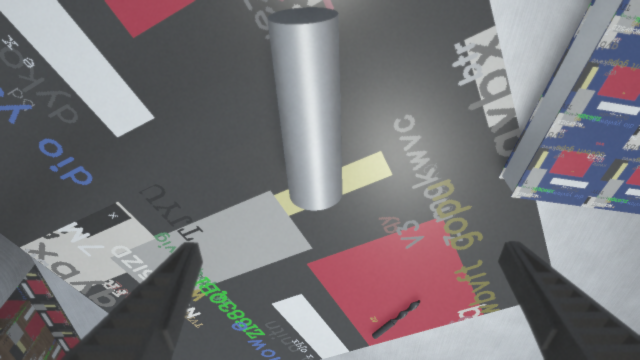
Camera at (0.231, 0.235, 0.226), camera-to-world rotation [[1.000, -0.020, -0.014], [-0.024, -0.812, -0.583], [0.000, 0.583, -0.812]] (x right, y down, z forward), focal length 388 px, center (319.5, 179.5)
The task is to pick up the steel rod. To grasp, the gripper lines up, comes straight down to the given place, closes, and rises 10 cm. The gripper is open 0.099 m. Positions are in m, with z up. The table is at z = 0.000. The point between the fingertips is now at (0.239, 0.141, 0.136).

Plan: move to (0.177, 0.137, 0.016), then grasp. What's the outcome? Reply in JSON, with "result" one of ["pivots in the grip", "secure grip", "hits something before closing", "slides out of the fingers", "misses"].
{"result": "hits something before closing"}

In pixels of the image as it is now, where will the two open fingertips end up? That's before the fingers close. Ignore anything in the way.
(149, 108) and (317, 108)

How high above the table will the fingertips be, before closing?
0.016 m

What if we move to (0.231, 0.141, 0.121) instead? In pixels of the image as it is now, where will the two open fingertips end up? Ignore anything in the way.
(188, 223) and (463, 222)

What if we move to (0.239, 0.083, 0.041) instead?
(258, 205) and (419, 204)
